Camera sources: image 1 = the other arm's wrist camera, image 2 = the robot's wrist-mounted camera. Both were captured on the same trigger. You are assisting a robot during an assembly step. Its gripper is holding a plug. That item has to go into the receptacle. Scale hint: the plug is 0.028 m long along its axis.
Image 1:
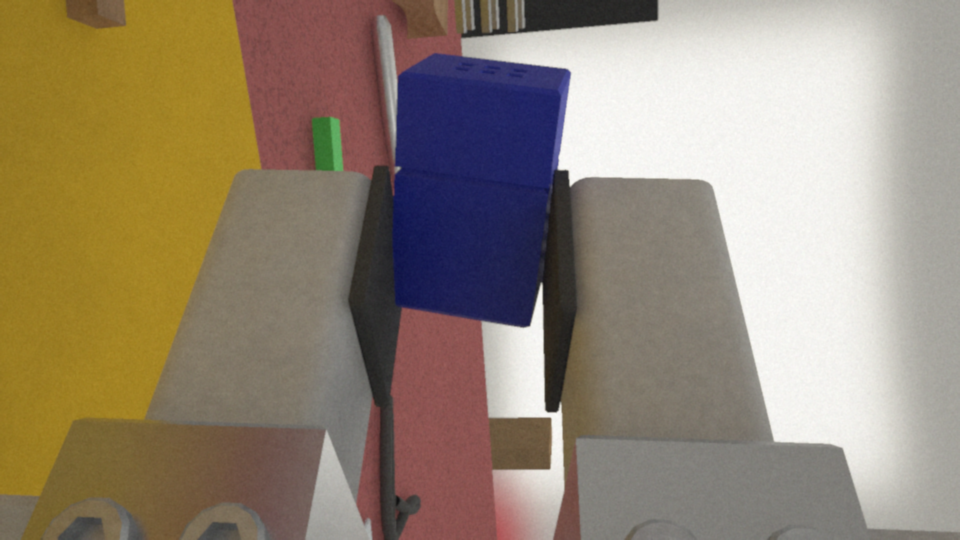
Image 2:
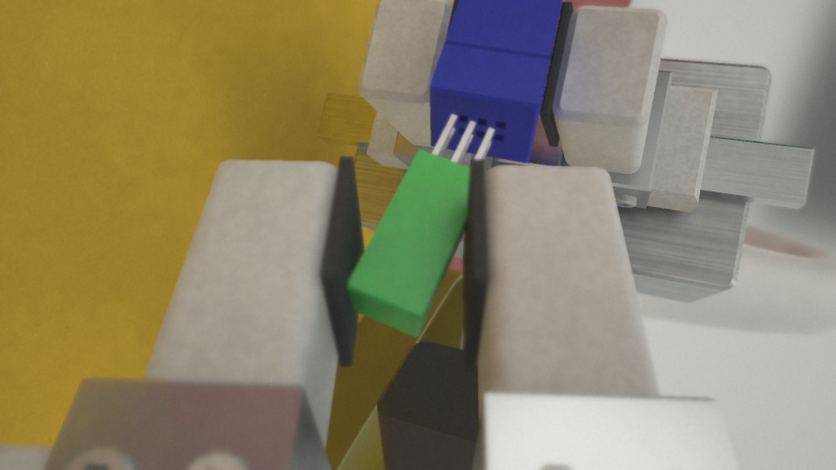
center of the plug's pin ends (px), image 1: (490, 30)
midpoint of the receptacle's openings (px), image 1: (490, 69)
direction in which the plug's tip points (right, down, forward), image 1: [0.06, 0.91, 0.42]
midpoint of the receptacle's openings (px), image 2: (481, 128)
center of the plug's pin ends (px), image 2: (471, 129)
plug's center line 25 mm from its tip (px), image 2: (393, 290)
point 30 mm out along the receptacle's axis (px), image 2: (427, 327)
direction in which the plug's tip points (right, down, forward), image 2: [0.39, -0.79, 0.47]
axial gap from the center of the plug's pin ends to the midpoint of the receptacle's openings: 3 mm
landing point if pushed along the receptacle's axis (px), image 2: (476, 112)
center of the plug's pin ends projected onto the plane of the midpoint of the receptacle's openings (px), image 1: (487, 63)
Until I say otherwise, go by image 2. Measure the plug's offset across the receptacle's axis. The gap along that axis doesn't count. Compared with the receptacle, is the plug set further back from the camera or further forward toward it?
Further forward
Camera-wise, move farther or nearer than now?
Farther
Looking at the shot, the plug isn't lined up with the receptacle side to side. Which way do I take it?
Right
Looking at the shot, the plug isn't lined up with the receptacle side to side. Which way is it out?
Left
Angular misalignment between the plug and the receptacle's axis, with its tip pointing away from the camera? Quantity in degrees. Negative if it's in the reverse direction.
-1
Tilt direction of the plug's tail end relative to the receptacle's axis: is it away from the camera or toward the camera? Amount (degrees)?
away, 1°
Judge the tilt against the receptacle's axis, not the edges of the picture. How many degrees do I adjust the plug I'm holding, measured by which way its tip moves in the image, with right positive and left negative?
-8°
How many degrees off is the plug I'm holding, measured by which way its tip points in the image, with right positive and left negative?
8°
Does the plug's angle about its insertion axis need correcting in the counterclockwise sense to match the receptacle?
Yes.
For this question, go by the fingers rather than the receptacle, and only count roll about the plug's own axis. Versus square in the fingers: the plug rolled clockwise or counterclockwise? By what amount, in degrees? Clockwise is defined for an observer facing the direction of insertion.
clockwise, 5°
